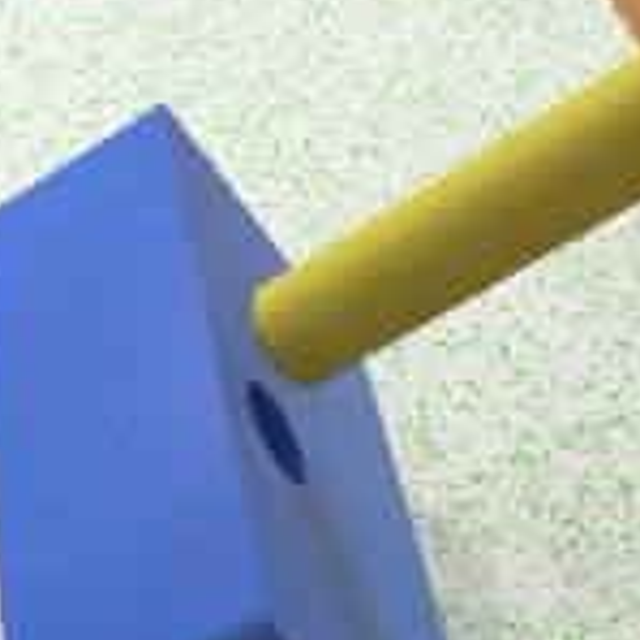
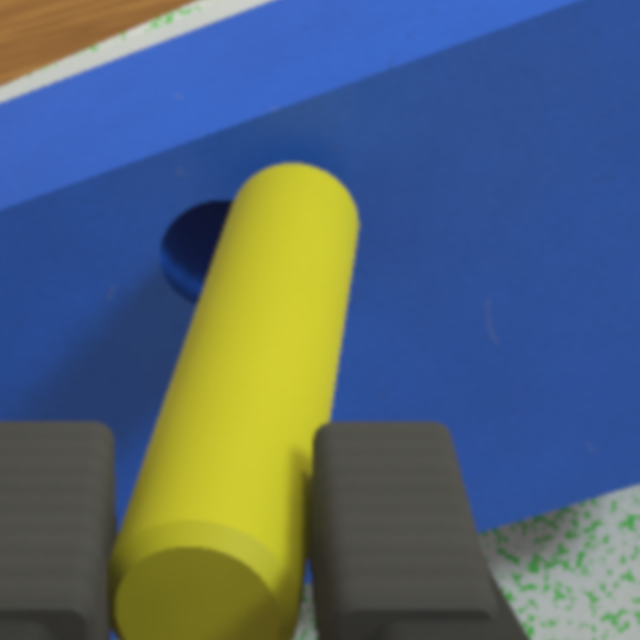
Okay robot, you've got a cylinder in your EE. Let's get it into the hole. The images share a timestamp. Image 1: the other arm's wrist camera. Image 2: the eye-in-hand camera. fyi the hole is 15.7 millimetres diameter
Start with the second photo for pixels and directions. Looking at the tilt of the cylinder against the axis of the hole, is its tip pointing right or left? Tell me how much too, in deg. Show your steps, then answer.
Tip at [295, 219]
50 mm back along its center line: [242, 430]
If it were straight, that would be at [319, 475]
The difference has a component of 74.6 px left
At about 11.04 px/mm, that's 74.6 / 11.04 = 6.8 mm
Its back end leans asin(6.8 / 50) = 8° that way, so its tip points right
So: right, 8°
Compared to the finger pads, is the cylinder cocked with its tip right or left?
right
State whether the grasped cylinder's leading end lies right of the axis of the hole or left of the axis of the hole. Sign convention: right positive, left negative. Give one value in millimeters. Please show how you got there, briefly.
Tip at [295, 219], hole at [222, 256]
Gap along the axis ≈ 4.9 mm
Pushed straight in, it lands at [293, 201]
Its miss has a component of 73.4 px right
Scale that way ≈ 8.17 px/mm
Offset = 73.4 / 8.17 = 9.0 mm
So: 9.0
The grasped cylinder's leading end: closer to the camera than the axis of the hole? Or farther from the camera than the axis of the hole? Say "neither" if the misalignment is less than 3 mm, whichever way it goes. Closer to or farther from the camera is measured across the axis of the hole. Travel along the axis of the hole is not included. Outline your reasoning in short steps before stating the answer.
The second photo: tip at [295, 219], hole at [222, 256]
The first photo: tip at [280, 342], hole at [276, 433]
Let g be the gap along the axis, d the offset away from the second photo's camera, and s the offset to the right in the second photo
s ≈ 9.0 mm
In the second photo it looks -4.2 mm out along the axis: 0.49 g + 0.87 d - 0.04 s = -4.2
In the first photo it looks 5.9 mm out along the axis: 0.97 g + 0.12 d + 0.22 s = 5.9
Solving: g = 4.9 mm, d = -7.2 mm
So: closer
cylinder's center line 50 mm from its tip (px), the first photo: [617, 142]
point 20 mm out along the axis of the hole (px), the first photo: [409, 363]
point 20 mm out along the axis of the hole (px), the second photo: [223, 342]
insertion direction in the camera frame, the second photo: [0.00, -0.52, 0.85]
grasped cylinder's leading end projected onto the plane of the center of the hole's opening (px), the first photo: [249, 359]
